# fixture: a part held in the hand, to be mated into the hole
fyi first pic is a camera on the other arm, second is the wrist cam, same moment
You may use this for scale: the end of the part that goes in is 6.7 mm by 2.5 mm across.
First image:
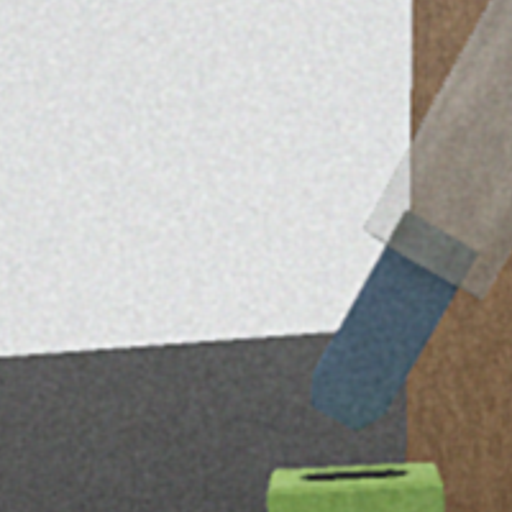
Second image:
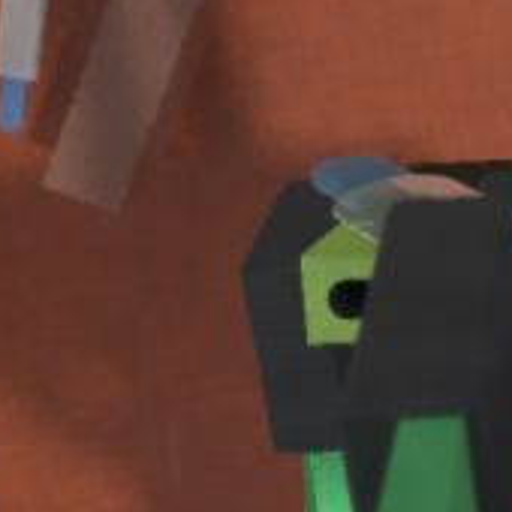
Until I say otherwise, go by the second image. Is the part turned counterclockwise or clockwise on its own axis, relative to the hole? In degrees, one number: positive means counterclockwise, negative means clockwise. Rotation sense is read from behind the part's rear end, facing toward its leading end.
0
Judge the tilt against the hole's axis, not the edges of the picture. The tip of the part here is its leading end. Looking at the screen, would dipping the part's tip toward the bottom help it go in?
Yes
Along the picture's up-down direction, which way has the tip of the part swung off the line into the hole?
Upward
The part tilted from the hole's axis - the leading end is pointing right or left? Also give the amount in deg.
Left, 32°
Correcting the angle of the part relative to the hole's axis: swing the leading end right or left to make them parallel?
Right
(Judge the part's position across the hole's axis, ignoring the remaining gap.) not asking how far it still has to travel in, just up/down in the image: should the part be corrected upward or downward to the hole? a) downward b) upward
a
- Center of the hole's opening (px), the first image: (354, 475)
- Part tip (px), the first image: (335, 417)
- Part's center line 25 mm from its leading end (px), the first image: (494, 140)
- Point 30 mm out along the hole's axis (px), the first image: (332, 46)
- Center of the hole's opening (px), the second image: (371, 298)
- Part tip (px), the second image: (340, 168)
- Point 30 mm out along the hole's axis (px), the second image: (278, 398)
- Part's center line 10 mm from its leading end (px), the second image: (380, 190)
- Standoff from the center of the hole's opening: 2.6 mm
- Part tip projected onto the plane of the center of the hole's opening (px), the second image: (347, 163)
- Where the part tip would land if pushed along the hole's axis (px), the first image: (336, 449)
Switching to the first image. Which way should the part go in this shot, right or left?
It should go right.
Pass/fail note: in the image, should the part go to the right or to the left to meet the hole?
To the right
